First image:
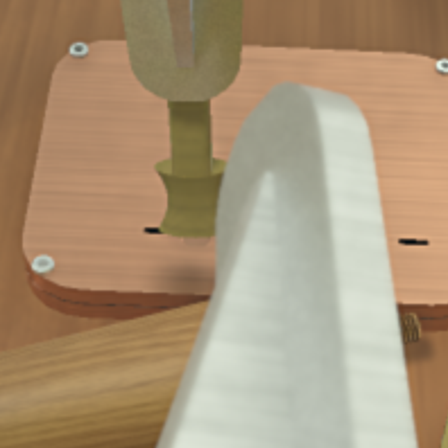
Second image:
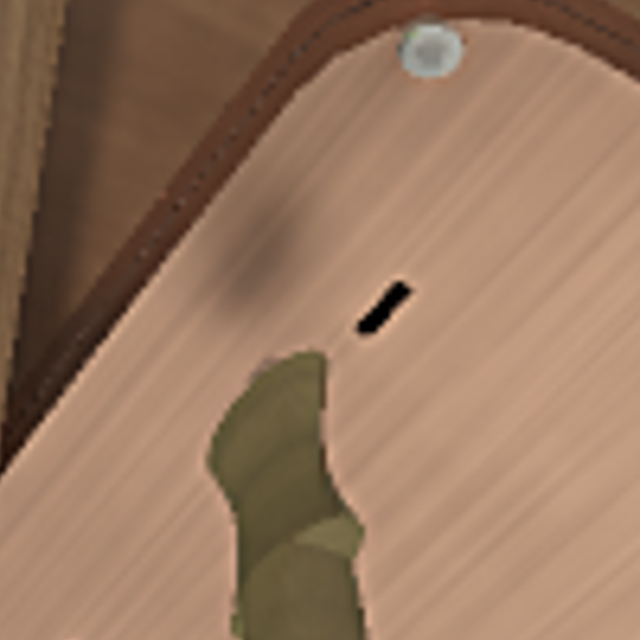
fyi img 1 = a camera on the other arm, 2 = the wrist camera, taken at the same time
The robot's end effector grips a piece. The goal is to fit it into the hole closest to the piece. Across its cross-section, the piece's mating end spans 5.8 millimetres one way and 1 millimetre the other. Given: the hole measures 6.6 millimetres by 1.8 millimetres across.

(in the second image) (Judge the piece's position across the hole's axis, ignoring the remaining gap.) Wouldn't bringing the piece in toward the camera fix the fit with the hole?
Yes

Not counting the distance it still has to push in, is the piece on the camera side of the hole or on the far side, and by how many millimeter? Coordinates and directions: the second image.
On the far side, 3.4 mm.

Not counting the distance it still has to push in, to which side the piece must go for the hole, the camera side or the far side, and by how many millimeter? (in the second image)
To the camera side, 3.4 mm.

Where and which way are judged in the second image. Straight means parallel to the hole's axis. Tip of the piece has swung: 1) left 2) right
1

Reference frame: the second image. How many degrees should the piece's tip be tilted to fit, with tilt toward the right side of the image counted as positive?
7°

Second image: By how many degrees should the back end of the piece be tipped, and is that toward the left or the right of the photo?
7°, toward the left.

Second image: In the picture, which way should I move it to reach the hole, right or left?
right

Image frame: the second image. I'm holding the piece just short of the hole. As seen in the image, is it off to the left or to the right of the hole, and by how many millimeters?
To the left, 10.1 mm

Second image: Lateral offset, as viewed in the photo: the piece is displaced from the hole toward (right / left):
Left
